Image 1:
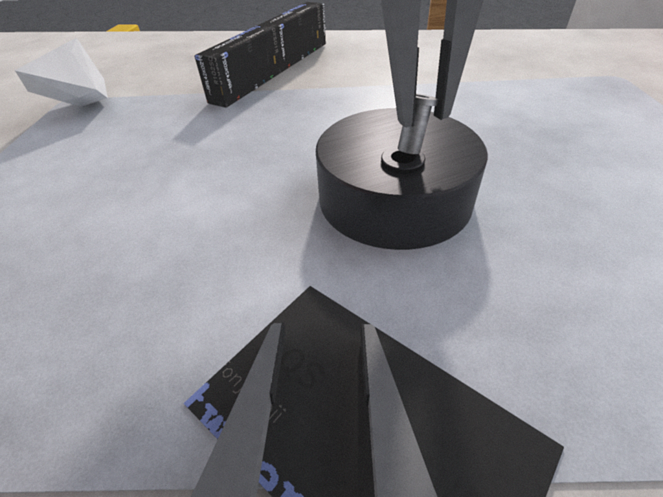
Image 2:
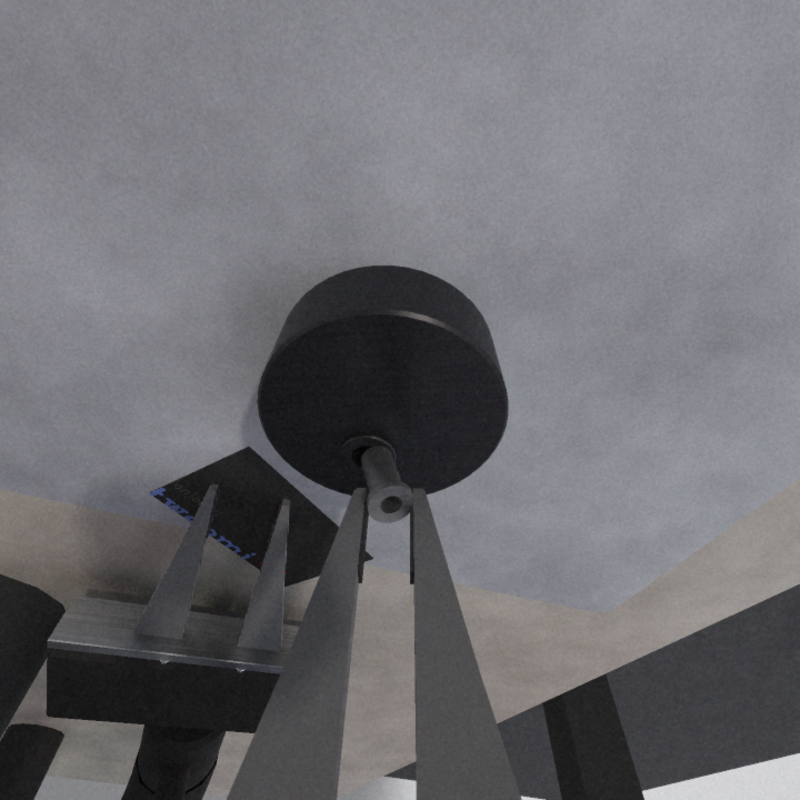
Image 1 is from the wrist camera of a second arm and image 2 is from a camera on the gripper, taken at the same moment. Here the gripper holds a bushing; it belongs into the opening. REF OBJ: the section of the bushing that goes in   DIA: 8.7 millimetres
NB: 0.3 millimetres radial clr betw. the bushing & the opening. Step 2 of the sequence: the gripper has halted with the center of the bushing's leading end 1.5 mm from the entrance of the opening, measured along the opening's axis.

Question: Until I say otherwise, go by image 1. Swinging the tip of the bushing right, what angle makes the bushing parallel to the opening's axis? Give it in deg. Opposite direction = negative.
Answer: 7
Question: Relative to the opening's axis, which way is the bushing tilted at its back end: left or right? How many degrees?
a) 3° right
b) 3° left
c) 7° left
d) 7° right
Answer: d
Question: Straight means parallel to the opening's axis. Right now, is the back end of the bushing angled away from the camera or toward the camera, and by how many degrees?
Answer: Away from the camera, 16 degrees
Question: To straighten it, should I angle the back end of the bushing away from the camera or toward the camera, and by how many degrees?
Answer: Toward the camera, 16 degrees
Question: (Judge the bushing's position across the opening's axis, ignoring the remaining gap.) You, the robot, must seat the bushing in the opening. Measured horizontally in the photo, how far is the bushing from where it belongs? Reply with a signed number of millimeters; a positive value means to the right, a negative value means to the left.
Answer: +1.8 mm
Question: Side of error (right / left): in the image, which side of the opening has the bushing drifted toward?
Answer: Right
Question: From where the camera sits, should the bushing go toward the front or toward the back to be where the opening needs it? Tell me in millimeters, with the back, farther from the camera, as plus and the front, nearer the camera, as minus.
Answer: -2.3 mm
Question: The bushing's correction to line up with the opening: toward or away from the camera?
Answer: Toward
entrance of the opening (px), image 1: (403,156)
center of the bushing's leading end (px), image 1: (408,150)
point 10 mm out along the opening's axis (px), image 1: (405,132)
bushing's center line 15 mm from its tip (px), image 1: (418,109)
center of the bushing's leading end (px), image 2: (376,458)
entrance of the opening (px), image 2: (367,457)
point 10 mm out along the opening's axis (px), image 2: (364,484)
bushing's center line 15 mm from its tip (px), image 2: (387,493)
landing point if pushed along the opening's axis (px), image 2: (376,455)
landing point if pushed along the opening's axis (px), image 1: (408,153)
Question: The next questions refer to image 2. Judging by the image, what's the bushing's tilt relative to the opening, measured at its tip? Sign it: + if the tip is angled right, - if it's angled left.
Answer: -13°
